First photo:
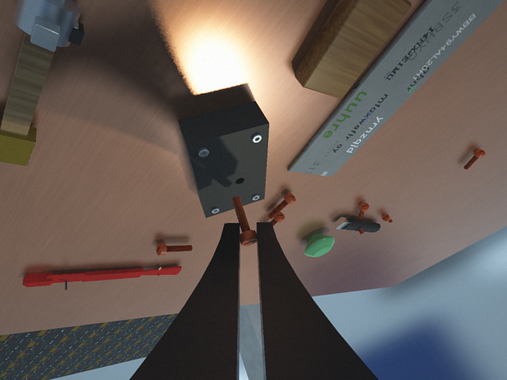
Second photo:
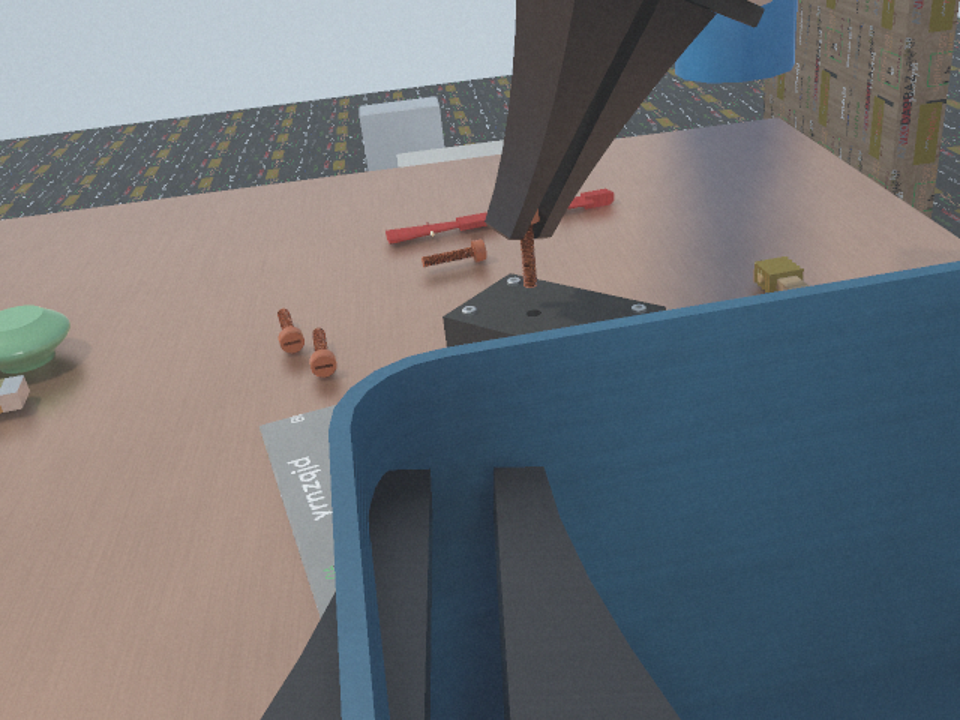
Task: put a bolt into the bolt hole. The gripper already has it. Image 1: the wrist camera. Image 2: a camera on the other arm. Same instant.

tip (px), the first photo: (235, 198)
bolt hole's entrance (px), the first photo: (239, 181)
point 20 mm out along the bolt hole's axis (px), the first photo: (255, 215)
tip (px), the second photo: (530, 285)
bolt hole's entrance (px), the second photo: (533, 313)
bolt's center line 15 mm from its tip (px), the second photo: (526, 234)
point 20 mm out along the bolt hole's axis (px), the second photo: (528, 247)
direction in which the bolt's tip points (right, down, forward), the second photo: [0.10, 0.91, 0.40]
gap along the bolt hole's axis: 6.0 mm
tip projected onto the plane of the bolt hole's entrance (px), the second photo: (532, 304)
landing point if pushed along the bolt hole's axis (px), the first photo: (231, 188)
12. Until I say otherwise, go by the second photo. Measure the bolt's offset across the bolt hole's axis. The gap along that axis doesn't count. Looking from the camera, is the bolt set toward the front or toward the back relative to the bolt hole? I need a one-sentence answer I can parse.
It is set toward the back.
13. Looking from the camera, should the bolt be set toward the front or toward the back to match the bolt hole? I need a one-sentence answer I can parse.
It should be set toward the front.
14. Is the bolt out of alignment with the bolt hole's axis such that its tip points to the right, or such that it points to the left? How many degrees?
0 degrees
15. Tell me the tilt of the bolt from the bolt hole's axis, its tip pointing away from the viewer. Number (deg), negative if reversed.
-5
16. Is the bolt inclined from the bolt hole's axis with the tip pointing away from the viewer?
no
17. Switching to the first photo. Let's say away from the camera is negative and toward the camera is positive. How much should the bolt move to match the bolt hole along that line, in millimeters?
+2.6 mm
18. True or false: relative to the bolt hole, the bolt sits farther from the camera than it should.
True
